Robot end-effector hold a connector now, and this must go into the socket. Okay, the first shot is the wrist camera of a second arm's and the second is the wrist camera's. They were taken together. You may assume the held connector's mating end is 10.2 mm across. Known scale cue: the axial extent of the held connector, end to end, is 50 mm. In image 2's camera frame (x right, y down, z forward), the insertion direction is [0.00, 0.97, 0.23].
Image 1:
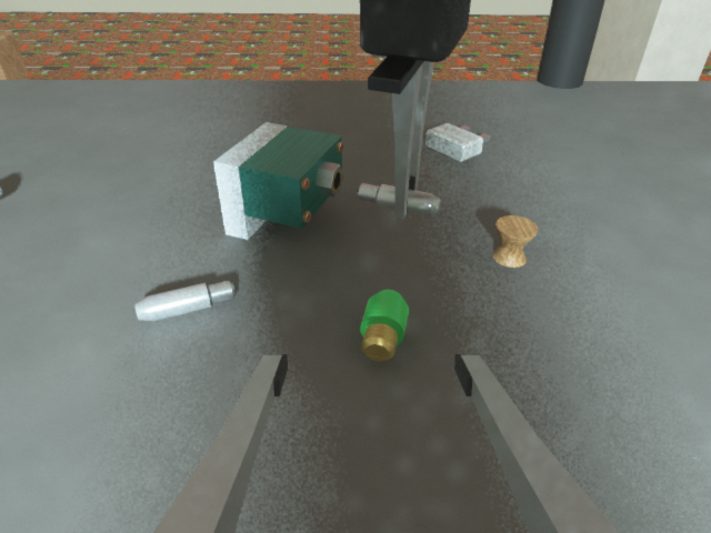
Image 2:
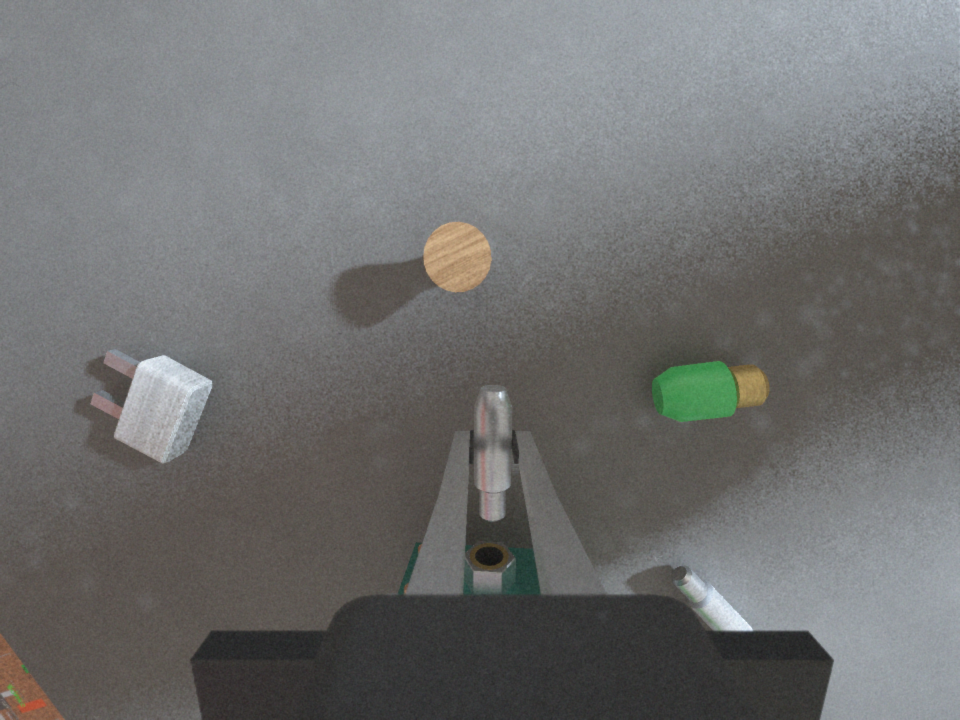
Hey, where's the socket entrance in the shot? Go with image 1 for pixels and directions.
(337, 180)
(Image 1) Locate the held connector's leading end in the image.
(358, 190)
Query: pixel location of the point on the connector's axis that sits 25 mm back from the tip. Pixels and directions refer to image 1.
(398, 198)
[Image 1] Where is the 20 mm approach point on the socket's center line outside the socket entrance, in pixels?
(367, 186)
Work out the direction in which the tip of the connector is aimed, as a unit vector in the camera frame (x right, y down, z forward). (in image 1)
[-0.93, -0.23, 0.28]
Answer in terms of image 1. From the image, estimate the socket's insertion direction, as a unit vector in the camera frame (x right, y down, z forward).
[-0.93, -0.23, 0.28]
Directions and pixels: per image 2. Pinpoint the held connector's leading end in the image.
(492, 516)
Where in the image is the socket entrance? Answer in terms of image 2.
(489, 555)
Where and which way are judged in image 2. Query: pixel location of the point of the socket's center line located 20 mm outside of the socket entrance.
(489, 508)
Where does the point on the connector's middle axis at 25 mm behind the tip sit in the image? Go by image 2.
(492, 455)
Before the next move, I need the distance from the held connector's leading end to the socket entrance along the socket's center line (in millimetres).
14.6
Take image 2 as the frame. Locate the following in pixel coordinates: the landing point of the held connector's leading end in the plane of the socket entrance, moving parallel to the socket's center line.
(492, 549)
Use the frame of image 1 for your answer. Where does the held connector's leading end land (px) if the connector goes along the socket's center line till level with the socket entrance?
(336, 186)
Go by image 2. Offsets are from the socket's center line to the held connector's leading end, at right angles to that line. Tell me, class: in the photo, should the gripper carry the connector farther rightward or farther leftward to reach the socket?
It should carry it farther leftward.
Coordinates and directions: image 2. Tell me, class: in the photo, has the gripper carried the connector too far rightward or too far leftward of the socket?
It has carried it too far rightward.
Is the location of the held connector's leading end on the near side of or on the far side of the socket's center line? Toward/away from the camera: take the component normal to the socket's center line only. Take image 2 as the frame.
far side
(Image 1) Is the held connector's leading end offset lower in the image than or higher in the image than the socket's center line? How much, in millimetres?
3.5 mm lower
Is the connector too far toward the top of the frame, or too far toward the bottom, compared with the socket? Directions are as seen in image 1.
Too far toward the bottom
